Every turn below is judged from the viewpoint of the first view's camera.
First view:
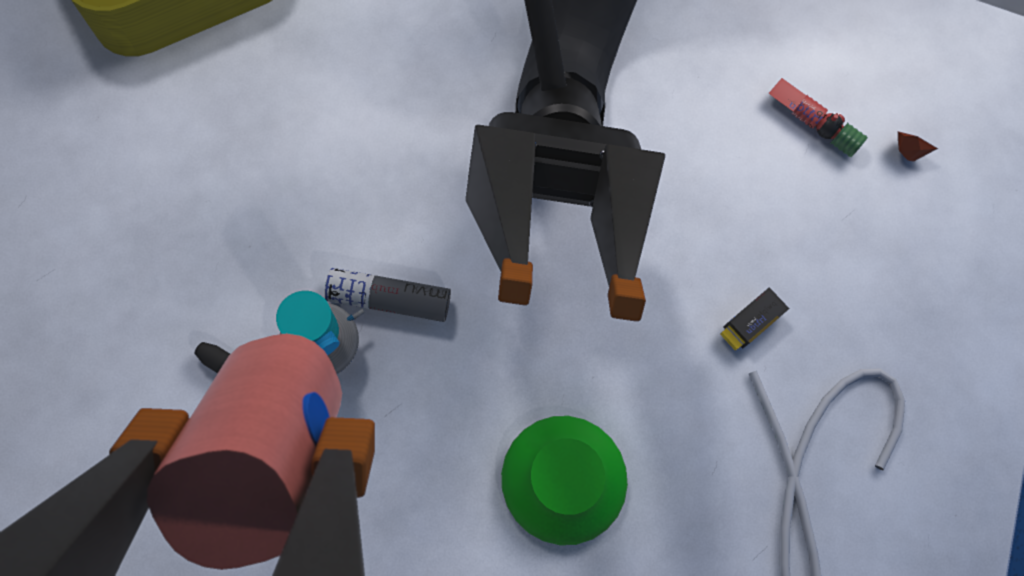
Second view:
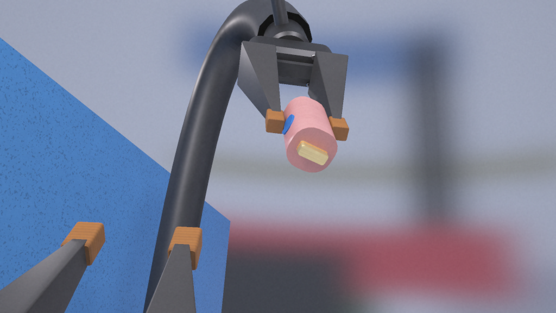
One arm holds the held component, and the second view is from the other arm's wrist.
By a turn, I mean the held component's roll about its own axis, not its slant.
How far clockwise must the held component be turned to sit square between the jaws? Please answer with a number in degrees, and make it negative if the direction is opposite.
20
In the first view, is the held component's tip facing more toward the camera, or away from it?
away
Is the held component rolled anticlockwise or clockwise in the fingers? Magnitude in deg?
20 degrees anticlockwise
